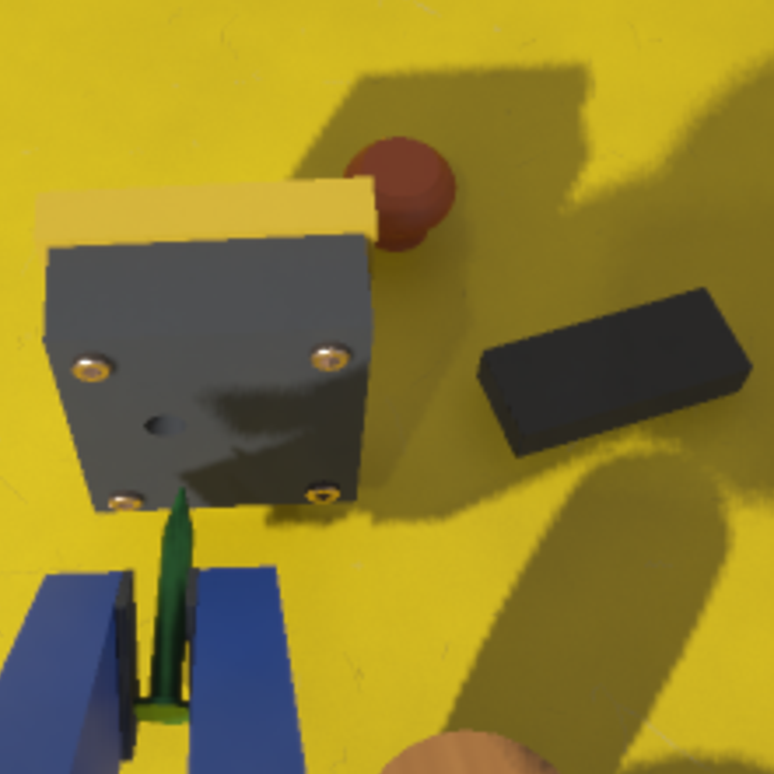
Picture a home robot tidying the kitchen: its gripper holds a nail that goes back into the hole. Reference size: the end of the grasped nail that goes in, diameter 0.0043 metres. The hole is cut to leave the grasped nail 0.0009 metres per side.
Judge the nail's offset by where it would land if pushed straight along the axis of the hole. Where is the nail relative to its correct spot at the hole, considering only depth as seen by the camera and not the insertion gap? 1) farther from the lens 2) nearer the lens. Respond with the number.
2

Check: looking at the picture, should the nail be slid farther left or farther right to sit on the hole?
Farther left

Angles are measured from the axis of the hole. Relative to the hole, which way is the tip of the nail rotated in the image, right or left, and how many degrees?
Right, 5 degrees
